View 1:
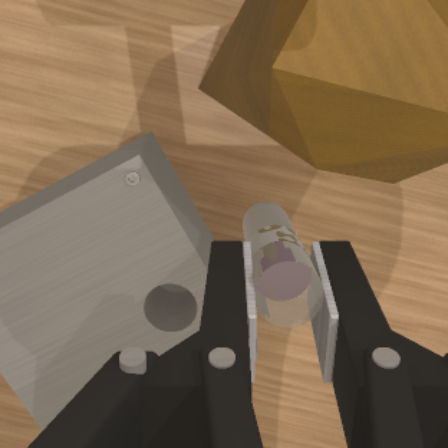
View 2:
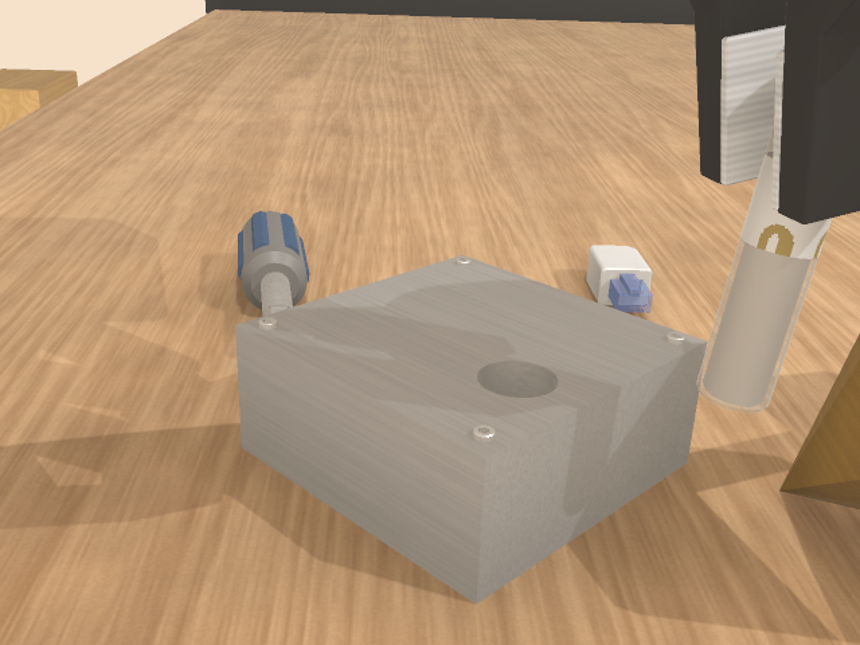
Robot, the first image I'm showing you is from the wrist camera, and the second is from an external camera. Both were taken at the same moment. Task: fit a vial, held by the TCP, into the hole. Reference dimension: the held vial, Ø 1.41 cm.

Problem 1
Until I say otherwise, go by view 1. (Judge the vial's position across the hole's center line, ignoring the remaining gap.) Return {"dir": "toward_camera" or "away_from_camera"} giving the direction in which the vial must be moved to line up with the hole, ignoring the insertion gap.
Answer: {"dir": "away_from_camera"}

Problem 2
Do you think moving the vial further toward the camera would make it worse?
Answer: Yes

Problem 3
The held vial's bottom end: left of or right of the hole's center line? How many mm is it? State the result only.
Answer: Right, 29.3 mm

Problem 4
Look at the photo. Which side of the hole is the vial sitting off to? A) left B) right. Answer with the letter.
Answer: B

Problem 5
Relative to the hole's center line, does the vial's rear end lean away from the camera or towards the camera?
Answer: Towards

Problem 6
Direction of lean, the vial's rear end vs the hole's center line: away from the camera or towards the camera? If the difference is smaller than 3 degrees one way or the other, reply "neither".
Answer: Towards
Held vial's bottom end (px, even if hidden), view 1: [265, 223]
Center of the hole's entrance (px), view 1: [170, 308]
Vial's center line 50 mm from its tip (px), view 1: [282, 274]
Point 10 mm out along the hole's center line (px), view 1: [167, 323]
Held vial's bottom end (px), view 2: [730, 397]
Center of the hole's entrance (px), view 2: [517, 378]
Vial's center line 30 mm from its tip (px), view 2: [776, 253]
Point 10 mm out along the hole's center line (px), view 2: [520, 336]
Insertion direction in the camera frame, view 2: [-0.03, 0.92, 0.40]
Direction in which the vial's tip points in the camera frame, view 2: [-0.17, 0.92, 0.36]
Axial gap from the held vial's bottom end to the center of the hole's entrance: 7.1 mm
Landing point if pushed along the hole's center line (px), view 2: [725, 429]
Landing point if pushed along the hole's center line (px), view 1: [264, 215]
